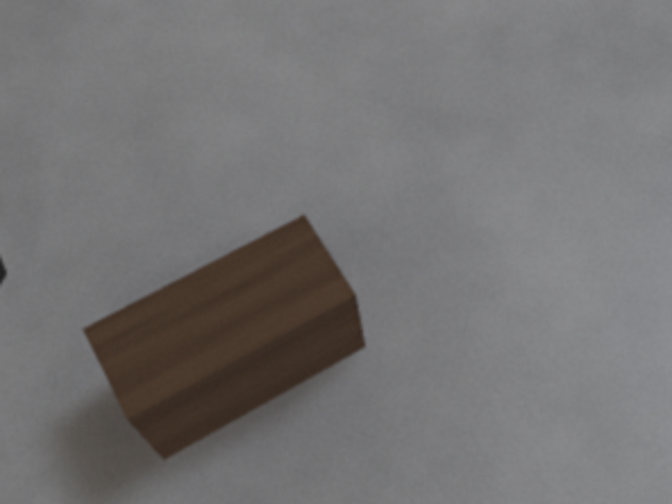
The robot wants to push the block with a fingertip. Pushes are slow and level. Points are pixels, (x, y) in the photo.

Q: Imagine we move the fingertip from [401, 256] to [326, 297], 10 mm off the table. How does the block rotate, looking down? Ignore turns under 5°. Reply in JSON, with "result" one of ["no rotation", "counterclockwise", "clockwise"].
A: {"result": "no rotation"}
